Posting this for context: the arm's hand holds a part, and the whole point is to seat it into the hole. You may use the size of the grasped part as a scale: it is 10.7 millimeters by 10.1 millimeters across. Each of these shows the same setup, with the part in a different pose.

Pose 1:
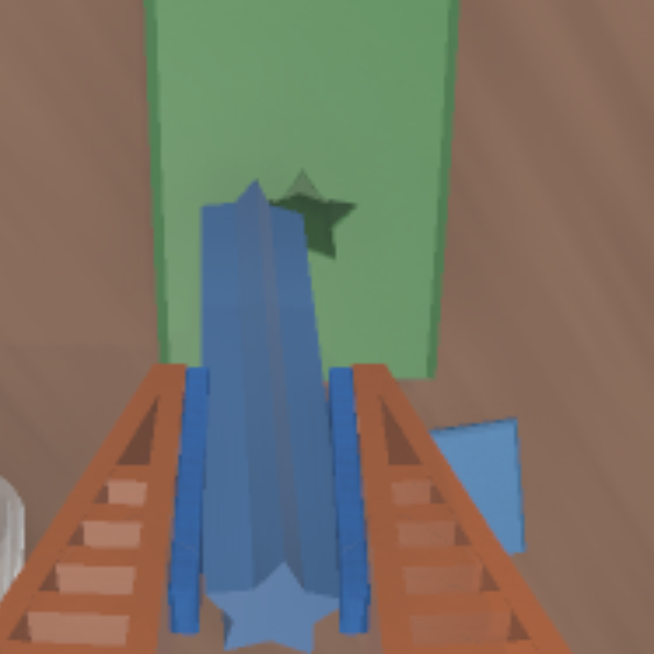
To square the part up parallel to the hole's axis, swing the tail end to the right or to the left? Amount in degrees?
Left, 3°
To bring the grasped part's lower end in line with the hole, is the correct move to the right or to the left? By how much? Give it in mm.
Right, 5.4 mm
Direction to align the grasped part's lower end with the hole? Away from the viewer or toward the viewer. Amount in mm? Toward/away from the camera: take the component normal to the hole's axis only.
Toward, 0.1 mm
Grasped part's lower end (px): (249, 224)
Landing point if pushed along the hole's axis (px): (249, 222)

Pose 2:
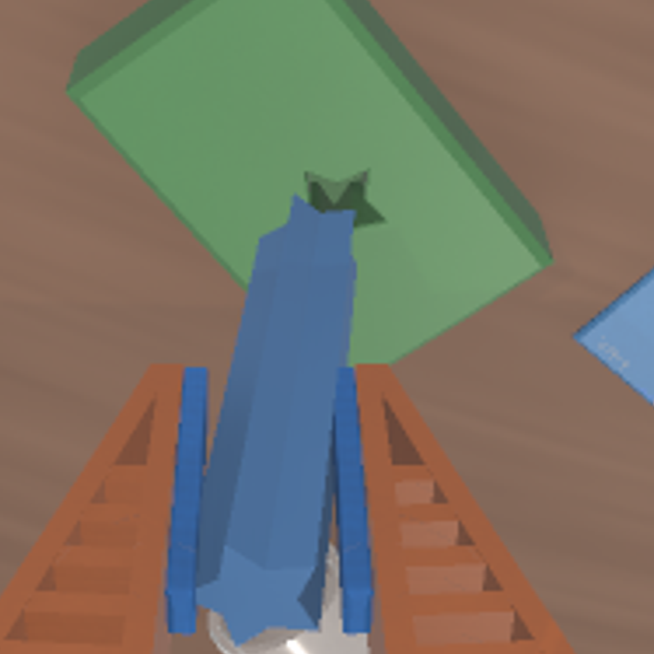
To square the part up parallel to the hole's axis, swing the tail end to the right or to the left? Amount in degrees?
Right, 5°
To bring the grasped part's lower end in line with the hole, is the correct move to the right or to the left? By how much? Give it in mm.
Right, 2.8 mm
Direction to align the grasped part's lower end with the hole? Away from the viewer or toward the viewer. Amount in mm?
Away, 3.6 mm
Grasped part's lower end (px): (312, 237)
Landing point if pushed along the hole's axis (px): (311, 182)

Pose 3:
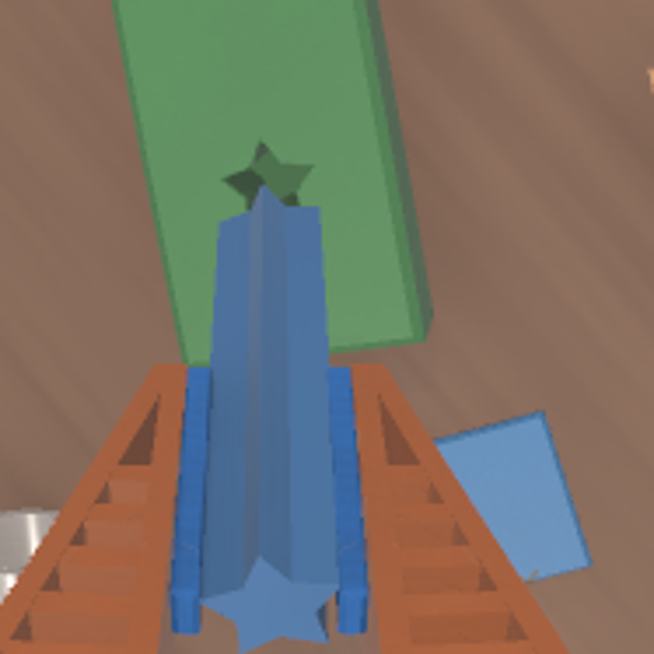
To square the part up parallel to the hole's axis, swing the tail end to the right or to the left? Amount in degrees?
Left, 11°
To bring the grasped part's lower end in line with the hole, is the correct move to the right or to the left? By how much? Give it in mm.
Left, 5.2 mm
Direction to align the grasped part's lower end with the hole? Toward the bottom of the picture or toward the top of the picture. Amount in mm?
Down, 1.1 mm
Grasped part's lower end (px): (272, 228)
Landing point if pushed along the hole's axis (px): (311, 180)

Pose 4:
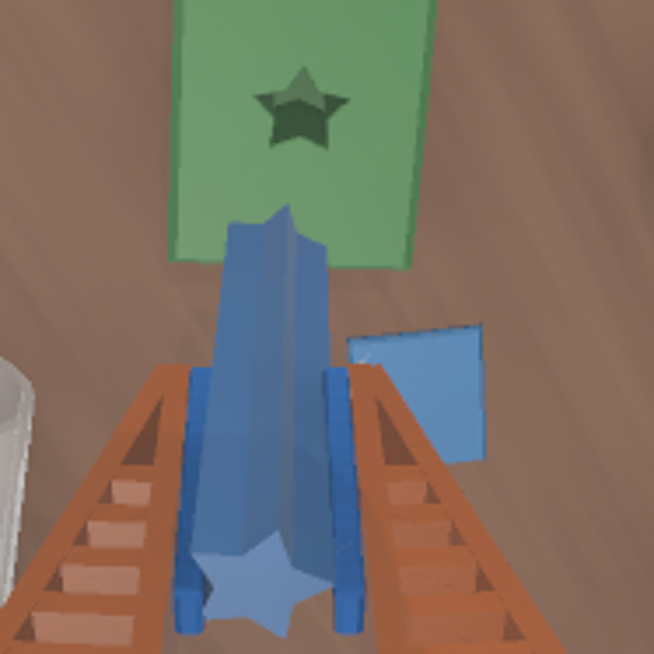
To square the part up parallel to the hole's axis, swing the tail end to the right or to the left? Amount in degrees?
Right, 1°
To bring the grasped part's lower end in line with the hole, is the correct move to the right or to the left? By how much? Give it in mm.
Right, 3.5 mm
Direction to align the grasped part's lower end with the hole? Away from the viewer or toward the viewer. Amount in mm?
Toward, 4.1 mm
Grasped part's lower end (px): (273, 248)
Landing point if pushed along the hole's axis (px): (272, 143)

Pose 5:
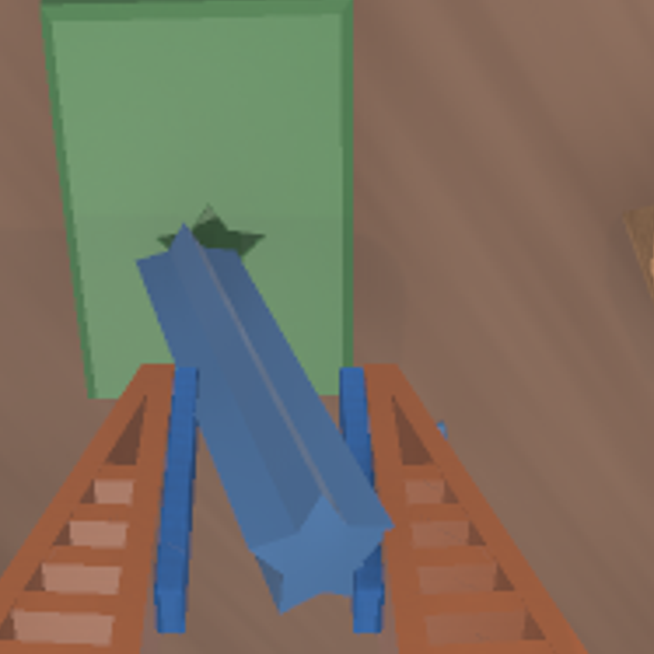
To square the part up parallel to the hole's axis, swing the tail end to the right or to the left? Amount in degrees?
Left, 12°
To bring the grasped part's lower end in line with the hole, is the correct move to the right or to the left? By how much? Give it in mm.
Right, 2.5 mm
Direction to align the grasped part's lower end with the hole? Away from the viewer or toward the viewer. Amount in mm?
0.0 mm
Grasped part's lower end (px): (186, 270)
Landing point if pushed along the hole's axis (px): (187, 249)

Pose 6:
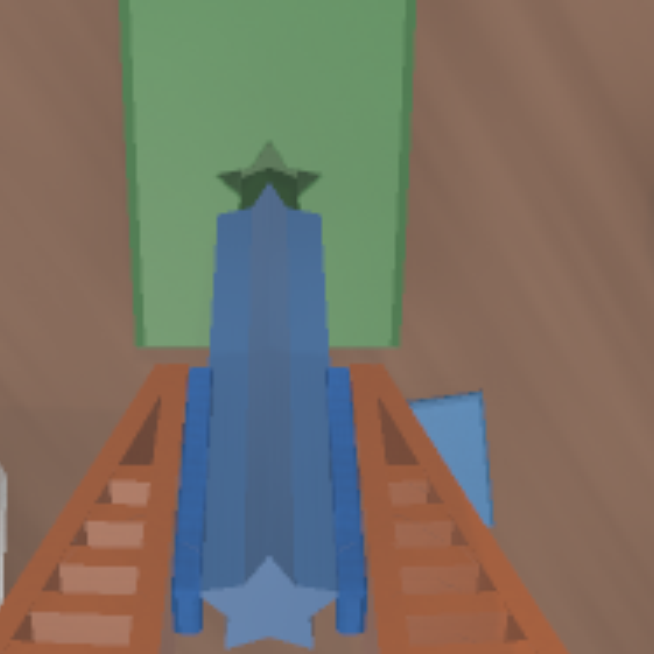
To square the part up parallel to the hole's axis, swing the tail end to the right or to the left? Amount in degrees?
0°
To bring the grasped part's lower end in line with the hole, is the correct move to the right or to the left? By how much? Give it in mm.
0.0 mm
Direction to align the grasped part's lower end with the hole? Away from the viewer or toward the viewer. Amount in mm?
0.0 mm
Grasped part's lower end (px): (269, 228)
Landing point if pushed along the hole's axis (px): (269, 190)

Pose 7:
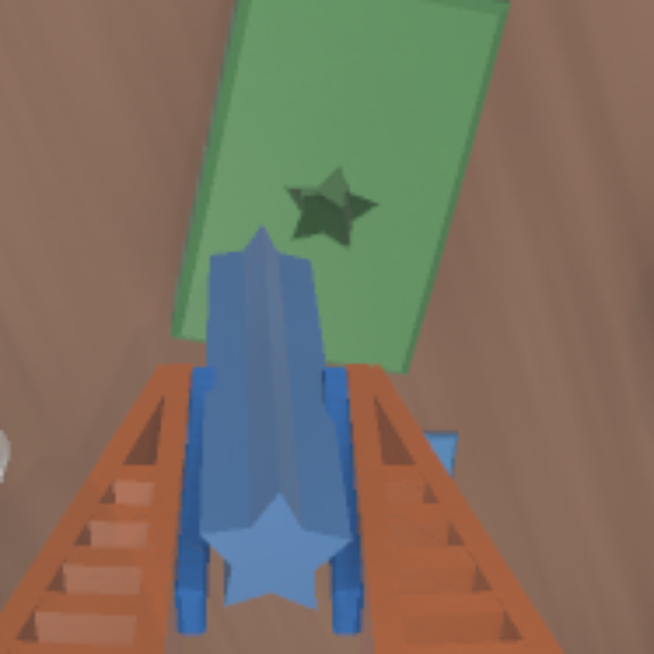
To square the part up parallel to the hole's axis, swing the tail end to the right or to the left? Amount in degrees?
Left, 1°
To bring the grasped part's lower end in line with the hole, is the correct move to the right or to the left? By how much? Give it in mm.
Right, 8.3 mm
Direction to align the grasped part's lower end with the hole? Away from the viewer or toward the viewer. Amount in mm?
Away, 4.2 mm
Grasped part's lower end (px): (259, 273)
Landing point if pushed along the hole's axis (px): (258, 182)

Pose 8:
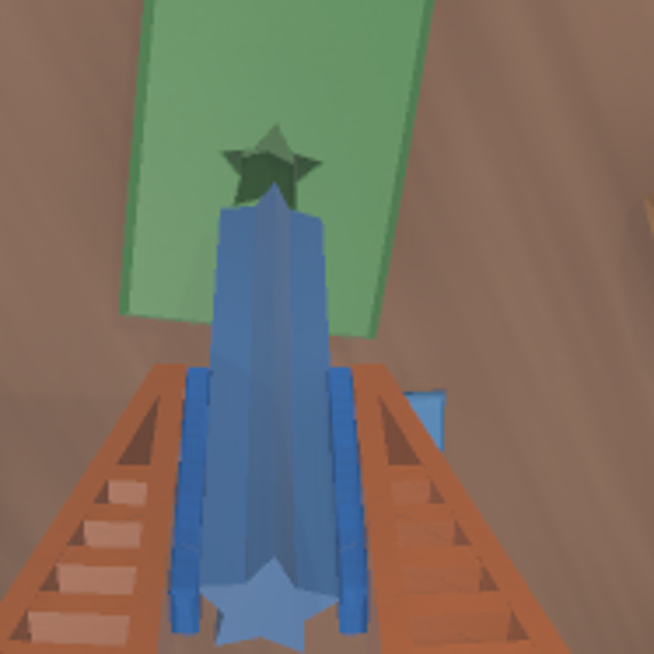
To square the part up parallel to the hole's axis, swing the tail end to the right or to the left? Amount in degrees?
0°
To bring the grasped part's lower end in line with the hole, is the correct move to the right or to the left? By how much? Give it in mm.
0.0 mm
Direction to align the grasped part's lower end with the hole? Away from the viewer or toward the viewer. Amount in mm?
0.0 mm
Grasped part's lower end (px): (269, 228)
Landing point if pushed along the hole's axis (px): (269, 172)
